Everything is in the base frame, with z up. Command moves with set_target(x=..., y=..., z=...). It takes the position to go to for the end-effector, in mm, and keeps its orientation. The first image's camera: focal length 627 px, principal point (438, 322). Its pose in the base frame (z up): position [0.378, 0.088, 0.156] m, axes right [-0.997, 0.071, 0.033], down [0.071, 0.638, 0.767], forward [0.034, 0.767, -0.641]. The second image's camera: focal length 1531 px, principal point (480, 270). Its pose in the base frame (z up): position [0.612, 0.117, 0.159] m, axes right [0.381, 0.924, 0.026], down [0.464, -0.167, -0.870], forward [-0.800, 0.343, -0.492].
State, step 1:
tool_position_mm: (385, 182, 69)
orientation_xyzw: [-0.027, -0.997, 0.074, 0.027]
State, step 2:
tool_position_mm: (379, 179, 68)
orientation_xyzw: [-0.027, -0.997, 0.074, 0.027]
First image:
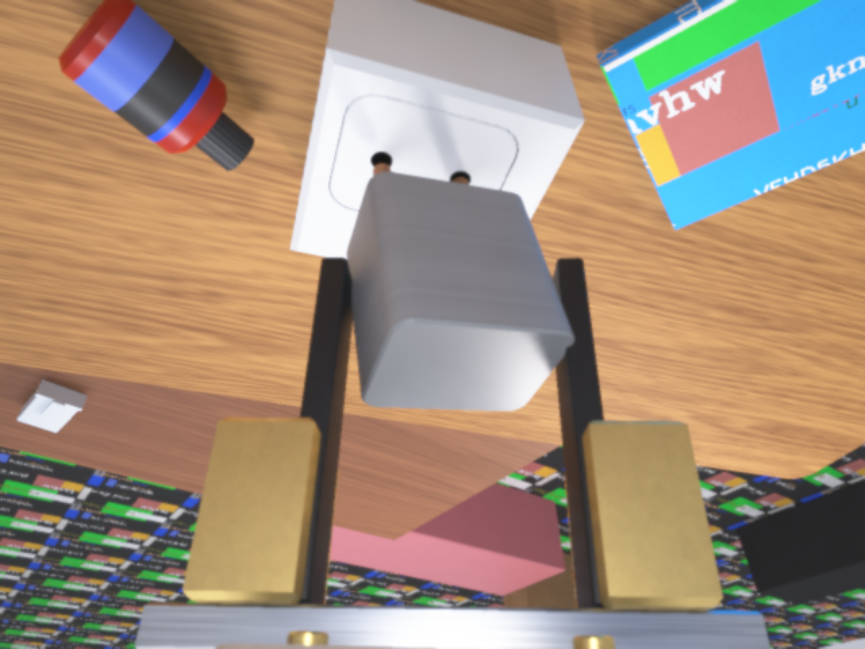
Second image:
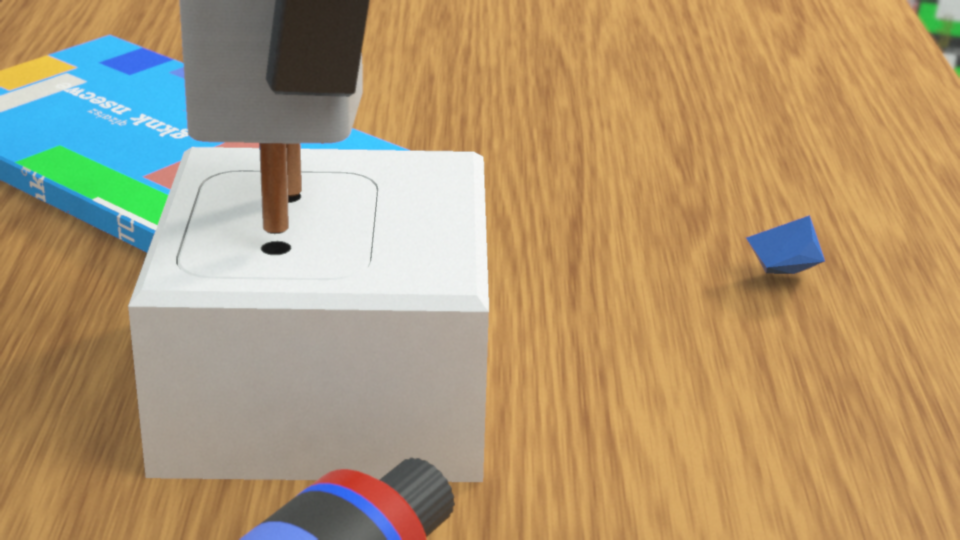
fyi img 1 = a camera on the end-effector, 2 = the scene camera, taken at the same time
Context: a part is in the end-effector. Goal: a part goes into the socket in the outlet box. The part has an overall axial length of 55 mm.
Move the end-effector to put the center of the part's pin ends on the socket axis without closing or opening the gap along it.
set_target(x=379, y=179, z=68)
